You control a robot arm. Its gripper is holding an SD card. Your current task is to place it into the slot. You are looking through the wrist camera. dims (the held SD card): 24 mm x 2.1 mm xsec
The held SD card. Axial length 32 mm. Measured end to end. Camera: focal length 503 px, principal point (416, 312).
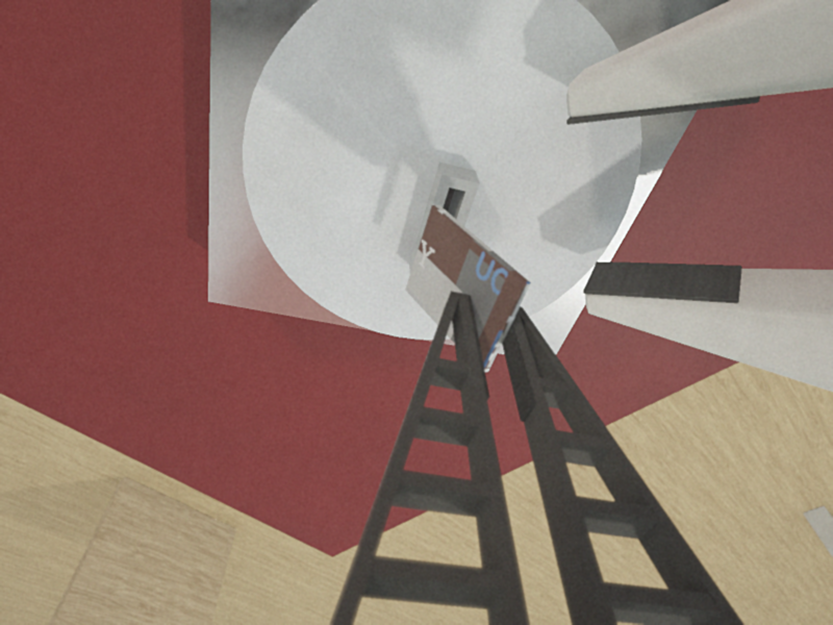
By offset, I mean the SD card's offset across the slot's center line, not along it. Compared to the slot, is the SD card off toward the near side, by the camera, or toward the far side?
Toward the near side, 2.2 mm.
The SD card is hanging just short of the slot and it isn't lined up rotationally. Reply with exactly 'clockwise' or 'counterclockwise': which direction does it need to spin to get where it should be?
counterclockwise
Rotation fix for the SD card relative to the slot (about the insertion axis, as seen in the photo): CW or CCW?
CCW
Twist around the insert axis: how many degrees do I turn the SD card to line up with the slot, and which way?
2°, counterclockwise
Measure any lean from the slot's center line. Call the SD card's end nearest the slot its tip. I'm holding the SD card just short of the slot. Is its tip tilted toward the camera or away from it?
Toward the camera.
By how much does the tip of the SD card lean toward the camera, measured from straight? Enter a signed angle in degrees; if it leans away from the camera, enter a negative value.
11°
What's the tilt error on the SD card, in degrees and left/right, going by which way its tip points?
30° left
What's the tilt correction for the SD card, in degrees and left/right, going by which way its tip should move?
30° right
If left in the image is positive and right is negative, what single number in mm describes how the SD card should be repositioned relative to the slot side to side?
-5.8 mm
